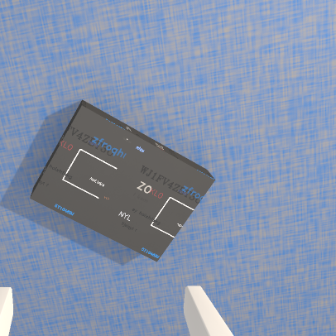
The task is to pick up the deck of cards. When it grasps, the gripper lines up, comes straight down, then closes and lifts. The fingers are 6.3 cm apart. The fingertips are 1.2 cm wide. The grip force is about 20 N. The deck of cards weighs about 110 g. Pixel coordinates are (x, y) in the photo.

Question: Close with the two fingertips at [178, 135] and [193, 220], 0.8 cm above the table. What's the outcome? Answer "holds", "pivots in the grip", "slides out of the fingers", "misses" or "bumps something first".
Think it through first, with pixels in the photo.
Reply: Way in: clear.
The fingers overlap it by 1.2 cm from their tips.
They meet a corner or a slope.
That's too steep for friction to hold.
Answer: slides out of the fingers
